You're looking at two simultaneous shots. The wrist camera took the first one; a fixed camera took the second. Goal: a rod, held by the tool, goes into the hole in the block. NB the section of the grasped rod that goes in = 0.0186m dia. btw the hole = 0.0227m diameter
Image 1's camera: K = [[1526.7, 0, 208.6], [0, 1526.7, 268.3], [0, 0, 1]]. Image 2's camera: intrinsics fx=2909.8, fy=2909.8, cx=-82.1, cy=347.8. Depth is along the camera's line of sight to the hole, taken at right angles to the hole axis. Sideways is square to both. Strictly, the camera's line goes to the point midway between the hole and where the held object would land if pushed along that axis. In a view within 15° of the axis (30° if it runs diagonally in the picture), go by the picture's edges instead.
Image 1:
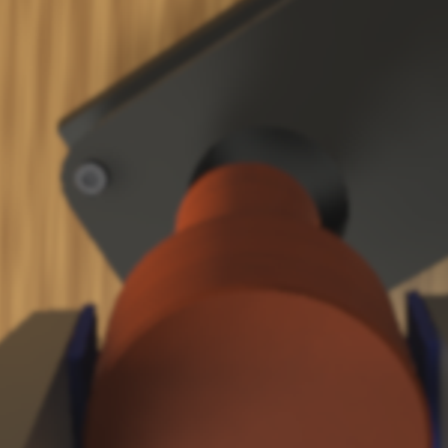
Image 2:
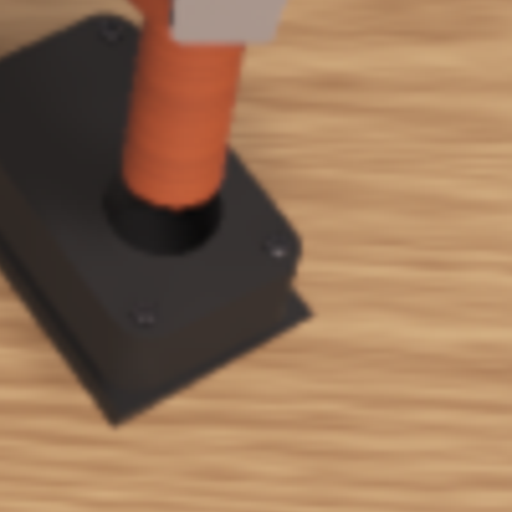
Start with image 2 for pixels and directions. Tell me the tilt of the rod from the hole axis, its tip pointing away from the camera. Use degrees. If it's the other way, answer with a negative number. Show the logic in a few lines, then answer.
Tip at (171, 172)
30 mm back along its center line: (190, 57)
If it were straight, that would be at (192, 77)
The difference has a component of 20.5 px away from the camera
At about 4.57 px/mm, that's 20.5 / 4.57 = 4.5 mm
Its back end leans asin(4.5 / 30) = 9° that way, so its tip points toward the camera
Final answer: -9
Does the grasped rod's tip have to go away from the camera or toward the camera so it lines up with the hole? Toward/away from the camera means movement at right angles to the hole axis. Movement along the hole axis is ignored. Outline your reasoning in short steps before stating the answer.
Image 2: tip at (171, 172), hole at (162, 205)
Image 1: tip at (247, 230), hole at (267, 207)
Let g be the gap along the axis, d the offset away from image 2's camera, and s the offset to the right in image 2
s ≈ 0.2 mm
In image 2 it looks 6.3 mm out along the axis: 0.56 g + 0.83 d = 6.3
In image 1 it looks -0.8 mm across the axis (right is positive): 0.96 d + 0.28 s = -0.8
Solving: g = 12.6 mm, d = -0.9 mm
Final answer: away
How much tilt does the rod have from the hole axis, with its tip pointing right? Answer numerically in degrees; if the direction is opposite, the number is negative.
2
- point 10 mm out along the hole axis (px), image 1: (257, 225)
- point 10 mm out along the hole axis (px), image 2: (169, 176)
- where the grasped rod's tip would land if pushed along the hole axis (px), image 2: (163, 209)
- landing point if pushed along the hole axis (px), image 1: (260, 207)
